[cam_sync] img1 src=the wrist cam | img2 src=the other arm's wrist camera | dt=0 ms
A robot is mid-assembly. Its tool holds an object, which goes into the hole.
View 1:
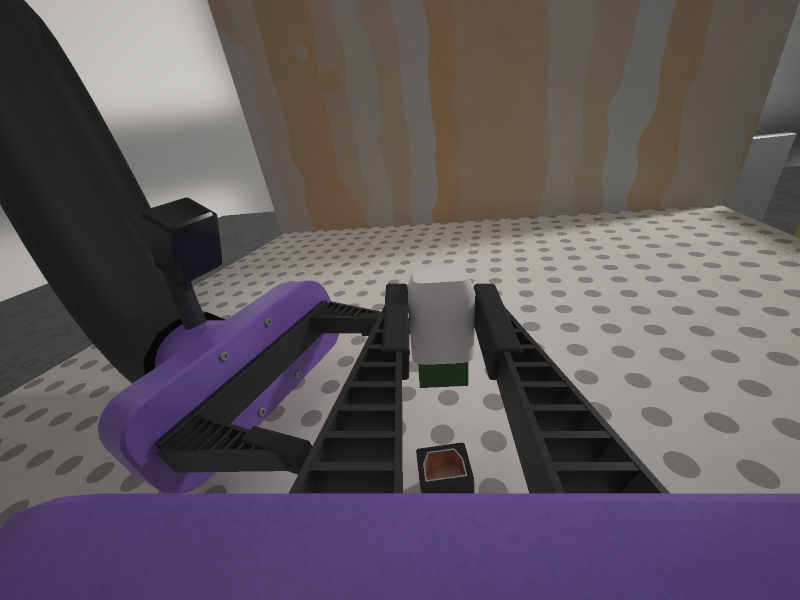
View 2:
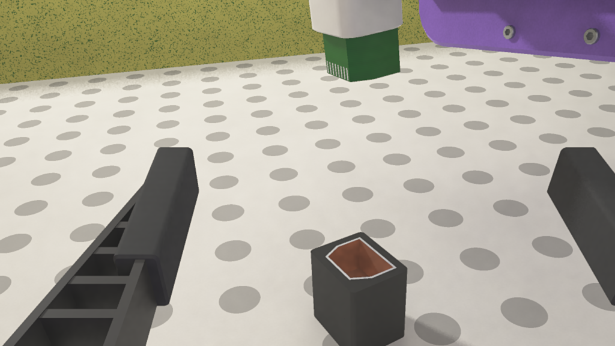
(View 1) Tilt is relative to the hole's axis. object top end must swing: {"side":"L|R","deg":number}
{"side":"L","deg":3}
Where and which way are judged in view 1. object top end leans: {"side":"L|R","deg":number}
{"side":"R","deg":3}
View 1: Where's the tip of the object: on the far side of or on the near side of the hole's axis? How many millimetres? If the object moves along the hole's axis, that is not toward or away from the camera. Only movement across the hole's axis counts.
near side, 3 mm
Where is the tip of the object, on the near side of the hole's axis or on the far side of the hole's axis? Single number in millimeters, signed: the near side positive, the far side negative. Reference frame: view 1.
3
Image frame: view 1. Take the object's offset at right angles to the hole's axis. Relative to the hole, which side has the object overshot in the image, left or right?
Right
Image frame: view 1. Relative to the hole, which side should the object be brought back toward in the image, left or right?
Left
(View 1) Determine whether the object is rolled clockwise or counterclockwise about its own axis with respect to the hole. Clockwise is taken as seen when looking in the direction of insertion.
clockwise
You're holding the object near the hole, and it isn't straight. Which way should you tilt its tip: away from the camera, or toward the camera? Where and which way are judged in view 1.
away
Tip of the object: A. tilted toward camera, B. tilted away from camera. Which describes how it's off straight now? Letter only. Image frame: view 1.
A
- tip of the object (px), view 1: (442, 375)
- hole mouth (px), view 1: (443, 463)
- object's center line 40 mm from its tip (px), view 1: (439, 289)
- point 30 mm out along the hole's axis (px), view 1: (439, 424)
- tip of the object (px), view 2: (360, 72)
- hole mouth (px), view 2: (357, 259)
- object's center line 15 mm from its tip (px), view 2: (355, 20)
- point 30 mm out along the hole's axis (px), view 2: (357, 181)
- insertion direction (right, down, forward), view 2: [0.04, 0.89, 0.46]
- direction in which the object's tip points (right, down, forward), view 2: [0.13, 0.89, 0.43]
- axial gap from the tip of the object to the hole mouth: 64 mm
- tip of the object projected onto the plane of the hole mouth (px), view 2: (360, 251)
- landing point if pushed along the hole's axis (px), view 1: (451, 469)
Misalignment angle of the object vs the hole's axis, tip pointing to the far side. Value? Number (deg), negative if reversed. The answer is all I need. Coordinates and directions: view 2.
-1
